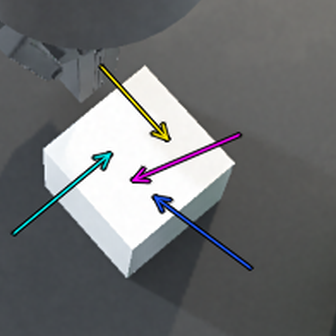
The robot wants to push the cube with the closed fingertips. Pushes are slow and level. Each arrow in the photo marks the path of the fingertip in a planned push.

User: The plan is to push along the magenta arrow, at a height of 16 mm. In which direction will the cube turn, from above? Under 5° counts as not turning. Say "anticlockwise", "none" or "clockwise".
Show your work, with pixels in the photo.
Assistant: The push goes from (239, 134) to (133, 180).
In the photo, it goes mostly left.
The center of mass is at (135, 175). Projected to the push's height, it's at (134, 181).
The push's line passes through the center of mass.
Pushing left, through the center of mass, slides it with almost no turn.
Answer: none
